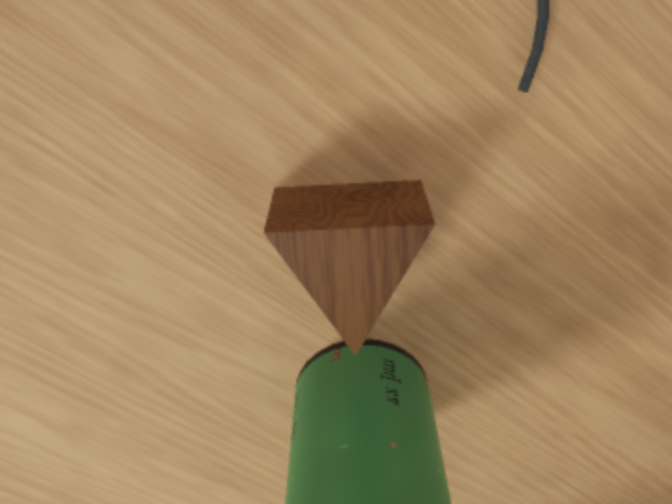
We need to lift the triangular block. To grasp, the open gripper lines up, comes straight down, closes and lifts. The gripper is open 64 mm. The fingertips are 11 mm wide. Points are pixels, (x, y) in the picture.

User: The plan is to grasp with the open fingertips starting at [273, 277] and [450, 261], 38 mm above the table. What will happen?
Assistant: It slips out of the fingers as they lift.
